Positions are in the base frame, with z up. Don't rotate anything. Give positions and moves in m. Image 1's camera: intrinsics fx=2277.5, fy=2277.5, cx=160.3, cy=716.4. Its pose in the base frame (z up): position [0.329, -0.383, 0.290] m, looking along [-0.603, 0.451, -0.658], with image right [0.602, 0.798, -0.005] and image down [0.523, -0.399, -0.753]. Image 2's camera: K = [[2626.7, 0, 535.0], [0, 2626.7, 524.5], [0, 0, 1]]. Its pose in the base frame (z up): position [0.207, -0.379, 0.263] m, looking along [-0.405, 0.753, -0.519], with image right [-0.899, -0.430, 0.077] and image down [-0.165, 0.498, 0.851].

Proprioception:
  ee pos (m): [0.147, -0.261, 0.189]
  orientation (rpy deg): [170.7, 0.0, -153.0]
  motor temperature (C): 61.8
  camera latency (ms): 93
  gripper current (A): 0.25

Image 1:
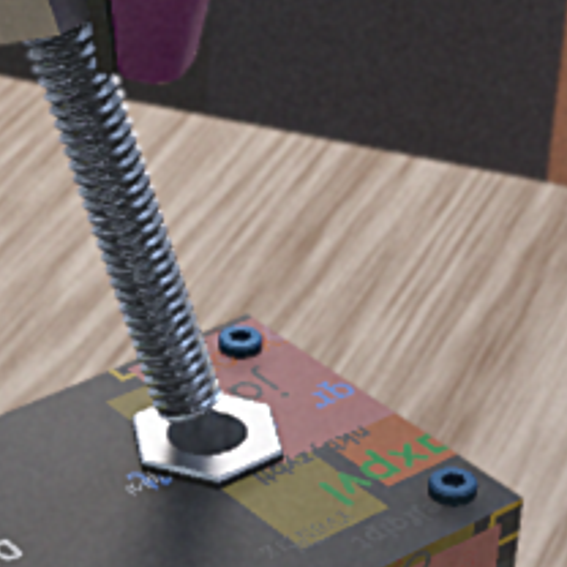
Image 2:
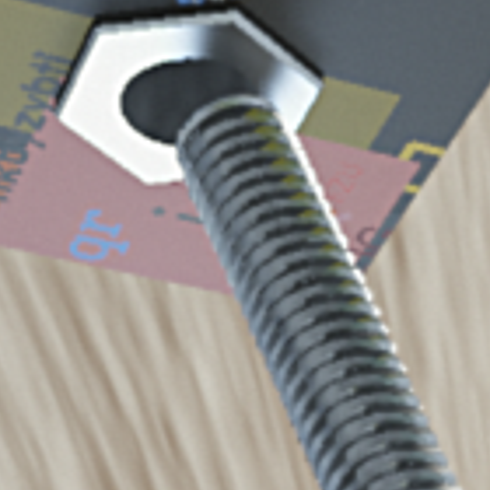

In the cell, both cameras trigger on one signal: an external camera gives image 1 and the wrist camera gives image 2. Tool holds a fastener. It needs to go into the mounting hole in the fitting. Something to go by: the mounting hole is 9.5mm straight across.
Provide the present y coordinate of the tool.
-0.261 m
